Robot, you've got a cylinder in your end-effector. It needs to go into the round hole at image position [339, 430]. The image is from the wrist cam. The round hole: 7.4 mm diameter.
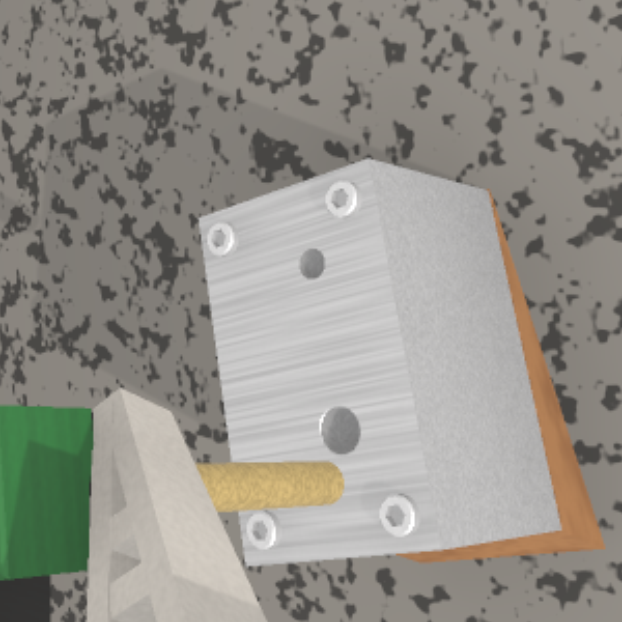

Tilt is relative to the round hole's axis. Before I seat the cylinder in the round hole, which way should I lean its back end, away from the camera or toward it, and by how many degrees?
Away from the camera, by 2 degrees.

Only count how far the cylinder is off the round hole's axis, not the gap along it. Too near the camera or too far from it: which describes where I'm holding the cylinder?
Too near the camera.

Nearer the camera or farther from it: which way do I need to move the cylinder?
Farther from it.

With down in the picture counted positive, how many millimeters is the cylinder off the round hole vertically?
7.7 mm
